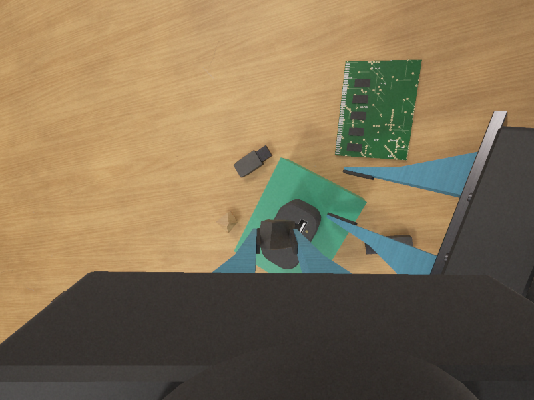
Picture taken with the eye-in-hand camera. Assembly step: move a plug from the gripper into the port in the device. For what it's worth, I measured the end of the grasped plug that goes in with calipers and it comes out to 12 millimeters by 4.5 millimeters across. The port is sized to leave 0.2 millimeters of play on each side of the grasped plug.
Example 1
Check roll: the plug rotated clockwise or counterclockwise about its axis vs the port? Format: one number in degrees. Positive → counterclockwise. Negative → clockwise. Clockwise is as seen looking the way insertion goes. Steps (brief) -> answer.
Across its tip, its midline runs from [296, 241] to [298, 223]
Matched to the port, that would run from [293, 240] to [301, 225]
So it's rolled about 25° counterclockwise
Answer: 25
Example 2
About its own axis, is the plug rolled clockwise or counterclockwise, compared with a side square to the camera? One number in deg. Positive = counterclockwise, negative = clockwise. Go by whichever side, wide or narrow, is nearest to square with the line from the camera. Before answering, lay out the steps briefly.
Across its tip, its midline runs from [296, 241] to [298, 223]
Square to the camera, that would run from [298, 241] to [296, 223]
So it's rolled about 12° clockwise
Answer: -12
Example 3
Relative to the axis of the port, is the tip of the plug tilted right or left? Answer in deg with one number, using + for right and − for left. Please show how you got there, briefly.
Tip at [297, 232]
30 mm back along its center line: [273, 234]
If it were straight, that would be at [288, 244]
The difference has a component of 16.3 px left
At about 1.73 px/mm, that's 16.3 / 1.73 = 9.4 mm
Its back end leans asin(9.4 / 30) = 18° that way, so its tip points right
Answer: 18
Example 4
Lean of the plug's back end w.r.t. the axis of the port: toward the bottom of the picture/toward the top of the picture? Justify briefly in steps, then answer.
Tip at [297, 232]
30 mm back along its center line: [273, 234]
If it were straight, that would be at [288, 244]
The difference has a component of 8.1 px toward the top of the picture
At about 1.72 px/mm, that's 8.1 / 1.72 = 4.7 mm
Its back end leans asin(4.7 / 30) = 9° that way, so its tip points toward the bottom of the picture
Answer: up
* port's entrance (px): [300, 227]
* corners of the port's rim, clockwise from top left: [301, 218], [307, 222], [299, 236], [293, 233]
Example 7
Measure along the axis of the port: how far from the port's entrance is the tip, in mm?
Unclear from nearly end-on: about 0 to 19 mm. A side view would help.
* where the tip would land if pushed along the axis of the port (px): [300, 227]
